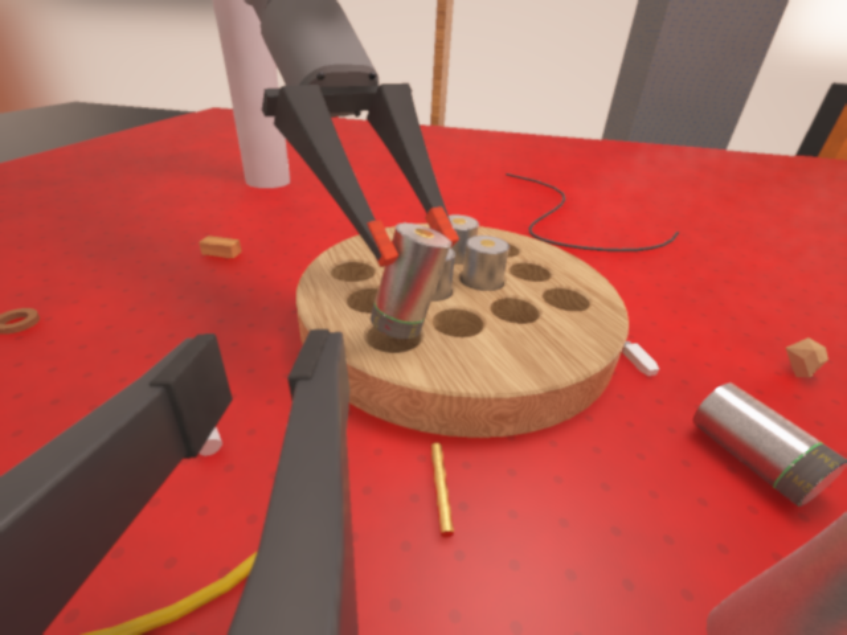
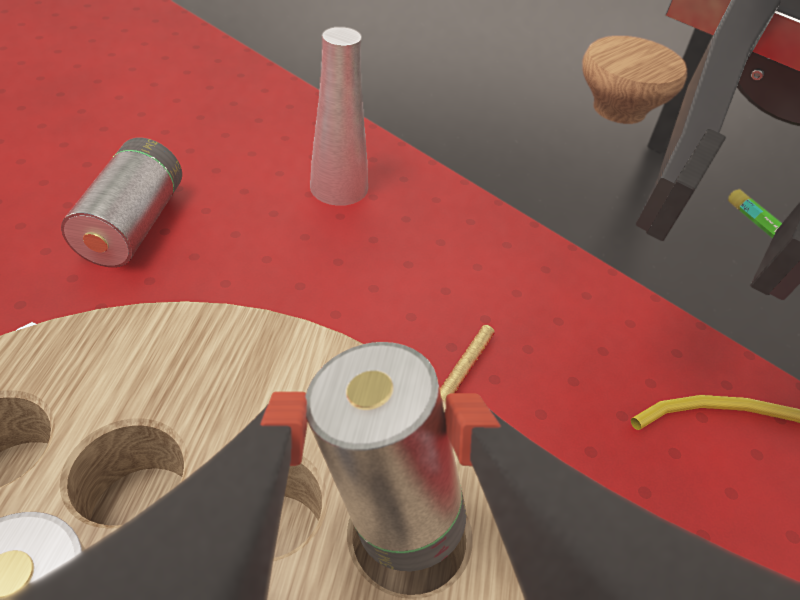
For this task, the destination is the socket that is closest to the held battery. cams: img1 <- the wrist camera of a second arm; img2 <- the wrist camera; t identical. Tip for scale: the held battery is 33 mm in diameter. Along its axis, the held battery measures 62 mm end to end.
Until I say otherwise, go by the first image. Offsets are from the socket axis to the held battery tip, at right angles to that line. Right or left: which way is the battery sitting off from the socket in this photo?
right

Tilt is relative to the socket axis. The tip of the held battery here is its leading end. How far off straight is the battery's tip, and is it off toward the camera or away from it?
5°, toward the camera

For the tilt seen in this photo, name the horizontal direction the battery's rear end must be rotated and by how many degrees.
Left, 14°

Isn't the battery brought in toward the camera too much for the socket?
Yes

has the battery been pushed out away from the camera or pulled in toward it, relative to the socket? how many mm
pulled in toward the camera, 0.9 mm
